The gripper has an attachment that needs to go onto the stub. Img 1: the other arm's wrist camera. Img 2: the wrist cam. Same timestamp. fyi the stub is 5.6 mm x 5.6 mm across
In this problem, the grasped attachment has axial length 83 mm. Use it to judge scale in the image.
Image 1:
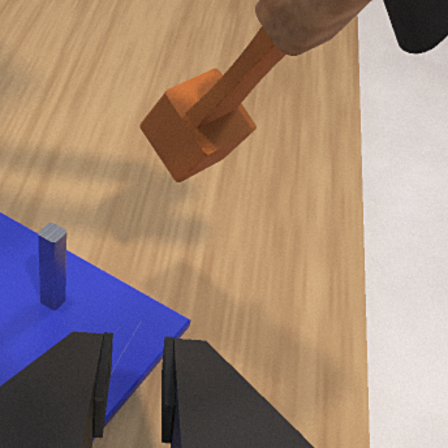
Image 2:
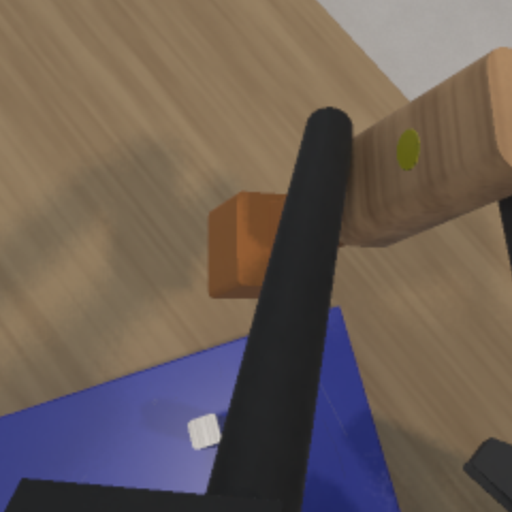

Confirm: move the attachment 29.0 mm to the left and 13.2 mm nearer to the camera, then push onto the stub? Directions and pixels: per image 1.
No. Tilt the attachment's tail end 19.9° to the left and 20.5° further from the camera, pivoting on its leading end. Roll it 13.8° anticlockwise, as seen from its tail end. Then make that move, and slide it straight on.

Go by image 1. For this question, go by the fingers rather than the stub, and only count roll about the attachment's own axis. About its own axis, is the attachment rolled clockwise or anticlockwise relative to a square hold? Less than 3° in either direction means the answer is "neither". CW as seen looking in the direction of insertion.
anticlockwise
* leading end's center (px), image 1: [182, 141]
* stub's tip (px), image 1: [52, 232]
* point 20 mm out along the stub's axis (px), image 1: [51, 167]
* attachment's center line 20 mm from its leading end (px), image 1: [227, 93]
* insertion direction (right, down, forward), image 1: [-0.04, 0.63, 0.77]
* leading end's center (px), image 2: [249, 255]
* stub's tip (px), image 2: [204, 431]
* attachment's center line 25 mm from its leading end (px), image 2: [309, 223]
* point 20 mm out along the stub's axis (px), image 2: [189, 430]
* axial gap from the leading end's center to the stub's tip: 19.8 mm
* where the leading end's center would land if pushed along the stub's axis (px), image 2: [257, 272]
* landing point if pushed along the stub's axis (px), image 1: [171, 205]
